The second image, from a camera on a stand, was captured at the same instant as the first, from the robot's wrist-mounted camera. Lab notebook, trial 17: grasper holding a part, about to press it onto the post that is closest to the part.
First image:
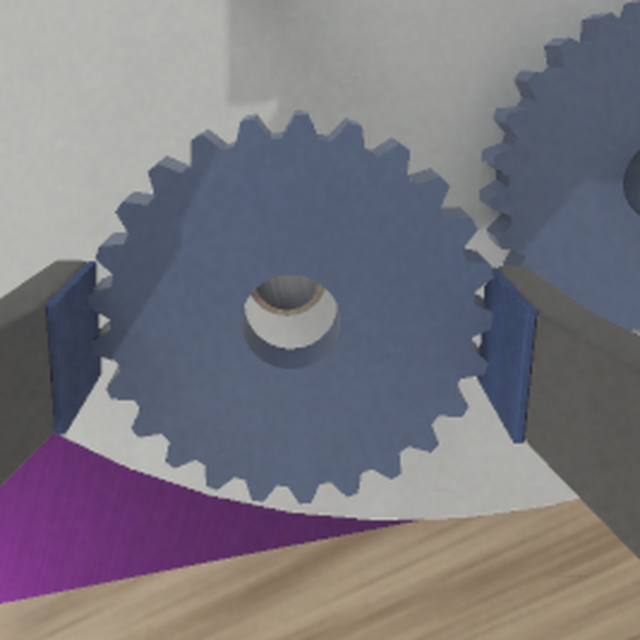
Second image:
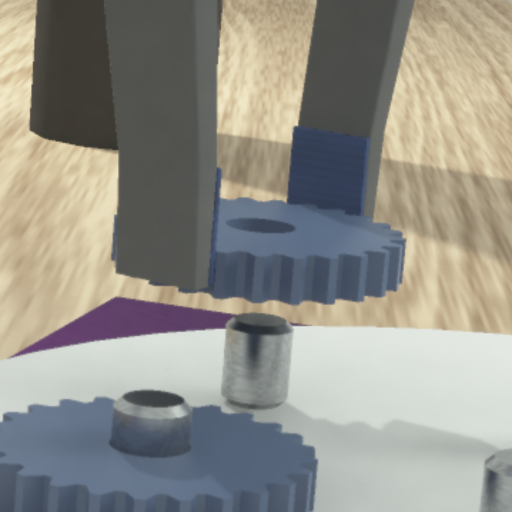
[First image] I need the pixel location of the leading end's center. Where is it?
(290, 304)

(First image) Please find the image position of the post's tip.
(286, 279)

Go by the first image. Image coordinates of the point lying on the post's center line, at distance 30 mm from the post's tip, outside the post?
(285, 339)

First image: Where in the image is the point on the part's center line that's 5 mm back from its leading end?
(290, 314)

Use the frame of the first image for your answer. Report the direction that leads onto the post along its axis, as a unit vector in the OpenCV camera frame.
[0.02, -0.28, 0.96]

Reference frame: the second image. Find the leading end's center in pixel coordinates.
(257, 269)

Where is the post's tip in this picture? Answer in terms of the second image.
(260, 319)

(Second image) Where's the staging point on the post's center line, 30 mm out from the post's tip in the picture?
(273, 172)

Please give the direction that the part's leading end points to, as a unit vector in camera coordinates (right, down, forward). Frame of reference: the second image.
[-0.09, 0.97, 0.20]

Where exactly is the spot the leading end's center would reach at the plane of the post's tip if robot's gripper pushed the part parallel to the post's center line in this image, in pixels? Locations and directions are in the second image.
(253, 318)

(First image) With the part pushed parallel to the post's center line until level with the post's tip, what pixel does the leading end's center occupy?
(291, 287)

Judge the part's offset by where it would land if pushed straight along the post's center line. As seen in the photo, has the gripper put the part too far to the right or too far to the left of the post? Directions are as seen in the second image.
It has put it too far to the left.

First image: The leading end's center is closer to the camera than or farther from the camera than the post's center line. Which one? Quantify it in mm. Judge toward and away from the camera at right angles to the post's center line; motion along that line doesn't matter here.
1.3 mm farther

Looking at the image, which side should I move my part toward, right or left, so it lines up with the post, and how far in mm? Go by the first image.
Left, 0.7 mm

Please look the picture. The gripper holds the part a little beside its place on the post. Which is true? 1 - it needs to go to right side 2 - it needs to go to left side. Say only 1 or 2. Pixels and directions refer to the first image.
2
